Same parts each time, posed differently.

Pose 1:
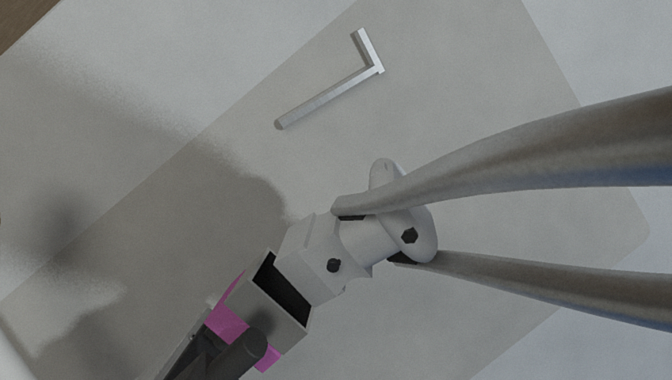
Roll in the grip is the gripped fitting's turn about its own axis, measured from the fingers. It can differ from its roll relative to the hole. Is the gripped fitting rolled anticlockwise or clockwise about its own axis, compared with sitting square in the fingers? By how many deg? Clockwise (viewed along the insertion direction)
Clockwise, 7°
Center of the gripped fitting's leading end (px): (299, 267)
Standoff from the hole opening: 0.0049 m

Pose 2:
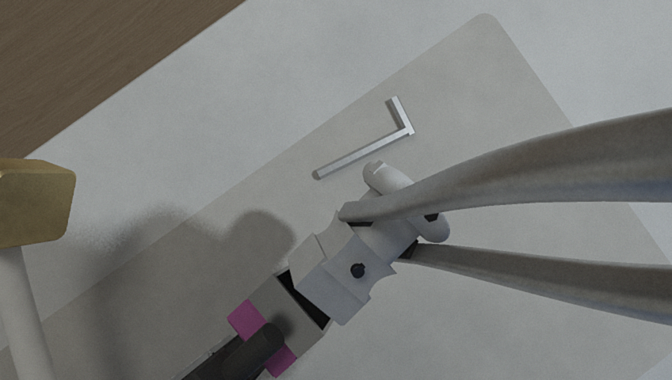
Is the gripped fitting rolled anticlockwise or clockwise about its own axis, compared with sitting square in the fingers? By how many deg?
Clockwise, 1°
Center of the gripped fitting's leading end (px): (312, 291)
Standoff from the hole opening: 0.0046 m

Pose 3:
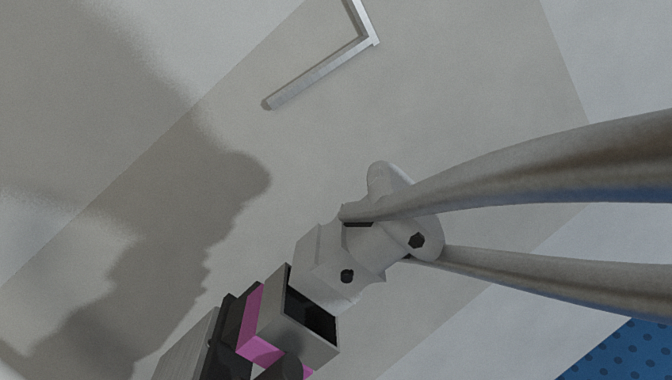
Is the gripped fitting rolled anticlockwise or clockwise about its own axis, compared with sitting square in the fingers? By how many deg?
Clockwise, 1°
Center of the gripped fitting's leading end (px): (313, 279)
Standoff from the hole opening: 0.0024 m

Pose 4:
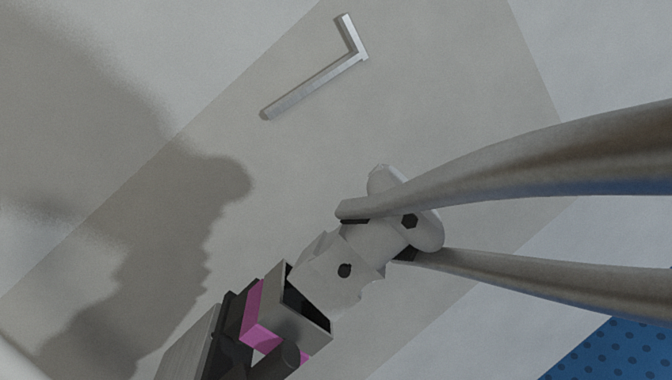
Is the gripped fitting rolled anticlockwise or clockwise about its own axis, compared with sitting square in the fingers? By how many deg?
Clockwise, 17°
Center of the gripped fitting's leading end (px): (315, 285)
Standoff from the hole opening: 0.0099 m

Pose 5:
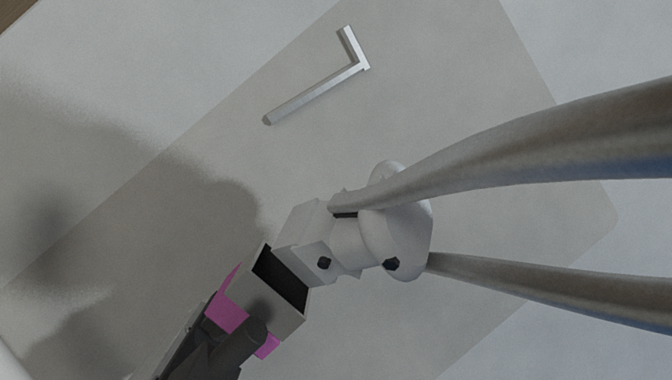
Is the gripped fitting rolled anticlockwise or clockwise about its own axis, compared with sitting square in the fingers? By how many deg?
Clockwise, 3°
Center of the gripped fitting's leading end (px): (299, 247)
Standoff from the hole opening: 0.0090 m
